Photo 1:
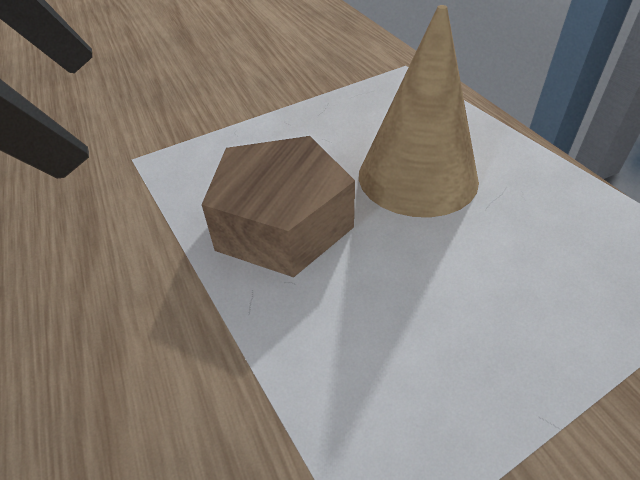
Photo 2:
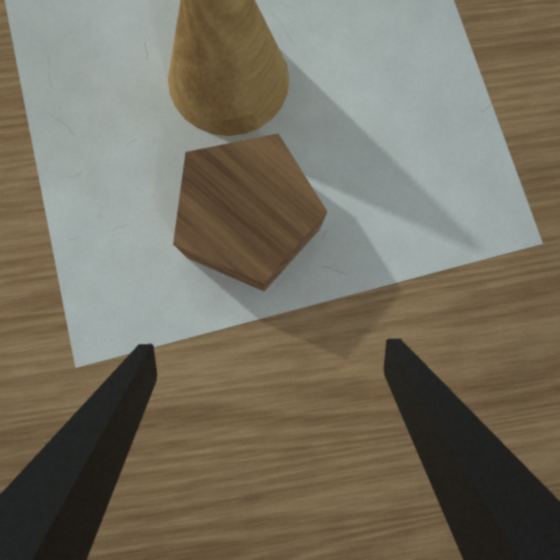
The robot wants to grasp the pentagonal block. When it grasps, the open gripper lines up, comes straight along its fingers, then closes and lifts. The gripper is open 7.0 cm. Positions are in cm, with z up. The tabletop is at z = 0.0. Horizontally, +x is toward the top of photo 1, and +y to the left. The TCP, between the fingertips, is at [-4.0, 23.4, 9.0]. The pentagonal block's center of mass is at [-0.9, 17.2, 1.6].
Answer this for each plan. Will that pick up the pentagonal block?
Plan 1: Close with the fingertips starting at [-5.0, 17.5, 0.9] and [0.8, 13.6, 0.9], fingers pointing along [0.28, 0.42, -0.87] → Yes.
